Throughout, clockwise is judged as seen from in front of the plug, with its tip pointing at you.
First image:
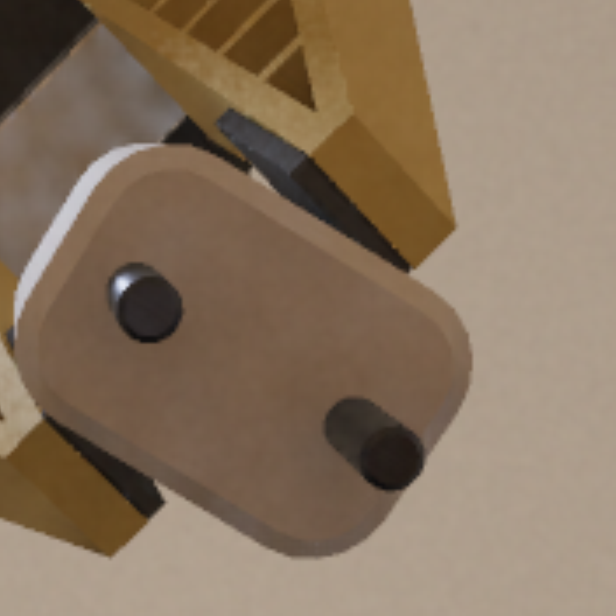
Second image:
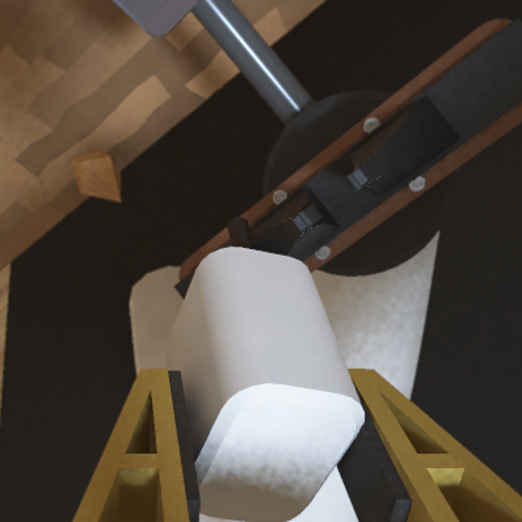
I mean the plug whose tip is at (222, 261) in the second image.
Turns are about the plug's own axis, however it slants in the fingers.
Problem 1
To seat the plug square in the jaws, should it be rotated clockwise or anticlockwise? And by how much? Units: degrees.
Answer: 13.7° clockwise
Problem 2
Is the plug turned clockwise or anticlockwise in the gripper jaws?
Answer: anticlockwise
